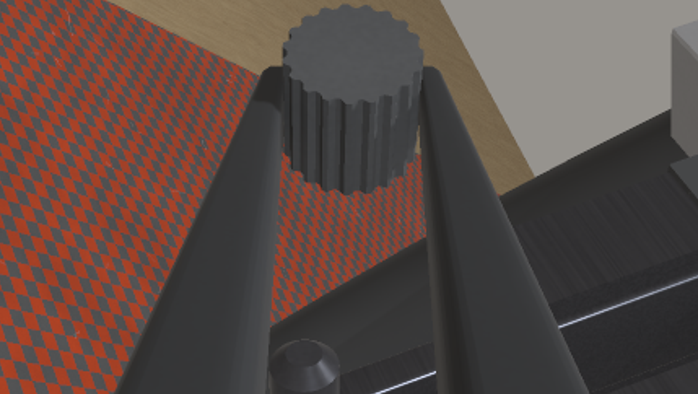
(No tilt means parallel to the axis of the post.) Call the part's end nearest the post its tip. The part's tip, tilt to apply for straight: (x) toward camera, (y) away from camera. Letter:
x
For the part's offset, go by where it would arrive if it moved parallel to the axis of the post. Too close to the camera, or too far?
Too far.
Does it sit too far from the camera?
Yes.
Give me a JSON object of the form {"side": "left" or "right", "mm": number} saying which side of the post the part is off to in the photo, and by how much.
{"side": "right", "mm": 5}
